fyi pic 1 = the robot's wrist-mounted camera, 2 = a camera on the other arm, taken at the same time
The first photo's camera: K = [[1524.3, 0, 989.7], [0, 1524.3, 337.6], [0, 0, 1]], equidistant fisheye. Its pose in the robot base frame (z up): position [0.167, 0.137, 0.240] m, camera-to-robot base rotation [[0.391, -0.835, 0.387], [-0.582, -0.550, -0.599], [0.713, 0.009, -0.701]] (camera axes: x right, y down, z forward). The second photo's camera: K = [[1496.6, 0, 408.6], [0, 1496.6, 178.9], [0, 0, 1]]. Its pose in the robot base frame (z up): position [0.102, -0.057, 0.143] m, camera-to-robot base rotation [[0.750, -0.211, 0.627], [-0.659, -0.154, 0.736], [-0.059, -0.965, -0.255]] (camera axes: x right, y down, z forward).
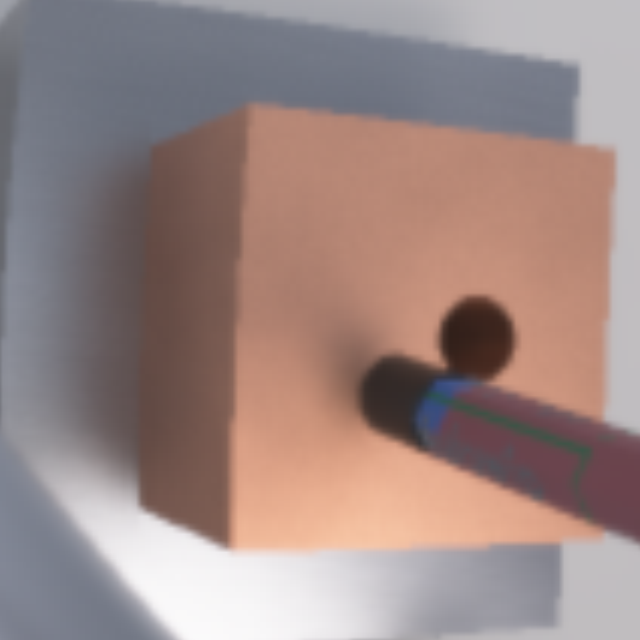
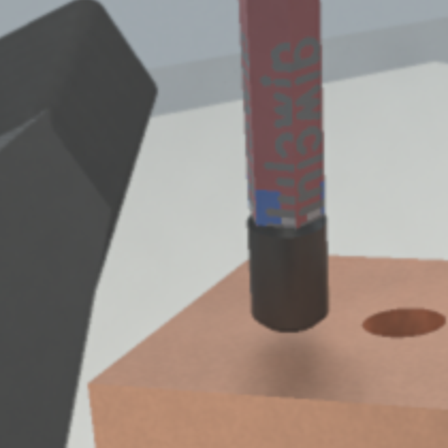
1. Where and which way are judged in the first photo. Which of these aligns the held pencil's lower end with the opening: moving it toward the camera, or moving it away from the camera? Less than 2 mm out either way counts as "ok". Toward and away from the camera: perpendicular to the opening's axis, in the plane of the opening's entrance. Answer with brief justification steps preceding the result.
The first photo: leading end at (390, 393), opening at (477, 339)
The second photo: leading end at (290, 317), opening at (404, 322)
Let g be the gap along the axis, d the offset away from the first photo's camera, and s the offset downward in the first photo
s ≈ 6.6 mm
In the first photo it looks -9.6 mm out along the axis: 0.44 g + 0.9 d - 0.04 s = -9.6
In the second photo it looks 1.4 mm out along the axis: 0.94 g - 0.12 d - 0.32 s = 1.4
Solving: g = 2.3 mm, d = -11.5 mm
Final answer: away
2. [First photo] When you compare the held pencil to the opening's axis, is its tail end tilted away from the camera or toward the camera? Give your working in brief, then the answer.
Leading end at (390, 393)
30 mm back along its center line: (541, 451)
If it were straight, that would be at (515, 406)
The difference has a component of 30.7 px away from the camera
At about 9.37 px/mm, that's 30.7 / 9.37 = 3.3 mm
Its tail end leans asin(3.3 / 30) = 6° that way, so its leading end points toward the camera
Final answer: away
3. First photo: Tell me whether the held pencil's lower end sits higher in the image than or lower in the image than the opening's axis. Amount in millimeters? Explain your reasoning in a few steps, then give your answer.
Leading end at (390, 393), opening at (477, 339)
Gap along the axis ≈ 2.3 mm
Pushed straight in, it lands at (382, 392)
Its miss has a component of 59.1 px down in the image
Scale that way ≈ 8.97 px/mm
Offset = 59.1 / 8.97 = 6.6 mm
Final answer: lower, 6.6 mm
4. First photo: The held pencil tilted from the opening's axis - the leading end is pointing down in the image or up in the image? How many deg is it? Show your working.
Leading end at (390, 393)
30 mm back along its center line: (541, 451)
If it were straight, that would be at (515, 406)
The difference has a component of 44.5 px down in the image
At about 10.79 px/mm, that's 44.5 / 10.79 = 4.1 mm
Its tail end leans asin(4.1 / 30) = 8° that way, so its leading end points up in the image
Final answer: up, 8 degrees
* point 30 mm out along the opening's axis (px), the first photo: (612, 342)
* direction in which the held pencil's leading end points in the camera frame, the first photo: [-0.77, -0.15, 0.62]
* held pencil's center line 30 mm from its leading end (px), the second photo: (281, 75)
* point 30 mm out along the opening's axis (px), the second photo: (388, 72)
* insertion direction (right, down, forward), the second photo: [0.06, 0.97, 0.25]
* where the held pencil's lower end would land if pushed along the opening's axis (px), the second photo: (292, 336)
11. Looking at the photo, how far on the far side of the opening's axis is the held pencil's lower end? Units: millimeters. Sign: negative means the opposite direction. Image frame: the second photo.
-1.6
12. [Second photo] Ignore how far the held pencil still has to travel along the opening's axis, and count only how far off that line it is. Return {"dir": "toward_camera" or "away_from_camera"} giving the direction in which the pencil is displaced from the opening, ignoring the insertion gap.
{"dir": "toward_camera"}
